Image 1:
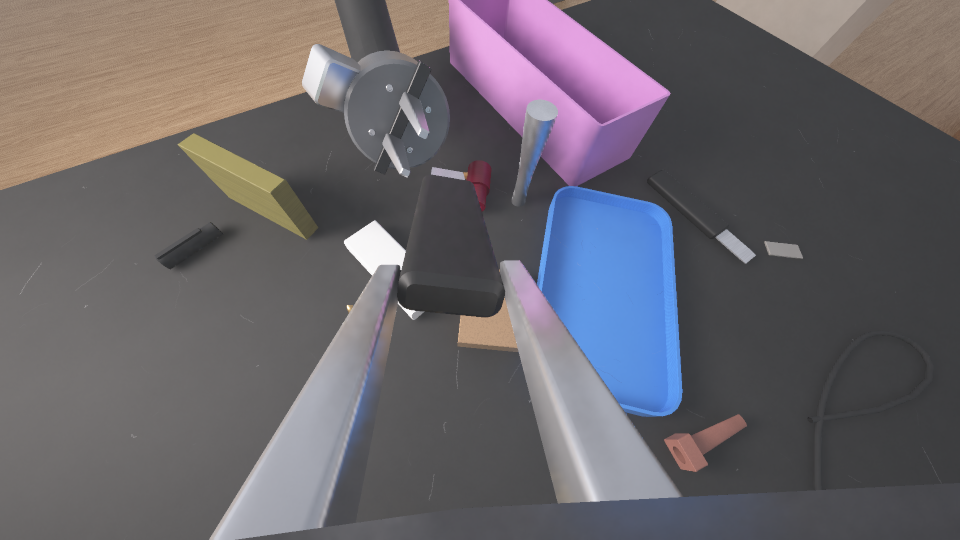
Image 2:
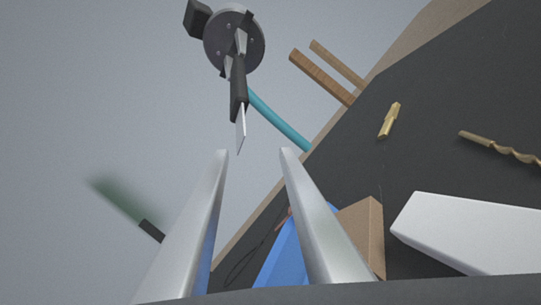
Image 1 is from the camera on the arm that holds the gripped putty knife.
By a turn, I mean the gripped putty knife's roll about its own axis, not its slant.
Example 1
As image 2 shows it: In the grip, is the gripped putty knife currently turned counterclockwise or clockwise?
counterclockwise
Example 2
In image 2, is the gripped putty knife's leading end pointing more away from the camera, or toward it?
toward
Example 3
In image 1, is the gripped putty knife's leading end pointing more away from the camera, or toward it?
away
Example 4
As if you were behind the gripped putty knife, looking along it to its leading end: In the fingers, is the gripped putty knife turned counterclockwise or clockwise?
clockwise
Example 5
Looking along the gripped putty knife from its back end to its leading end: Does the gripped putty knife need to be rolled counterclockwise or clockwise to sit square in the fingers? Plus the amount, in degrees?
10 degrees counterclockwise
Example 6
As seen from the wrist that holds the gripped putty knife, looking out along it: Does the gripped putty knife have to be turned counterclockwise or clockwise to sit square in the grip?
counterclockwise
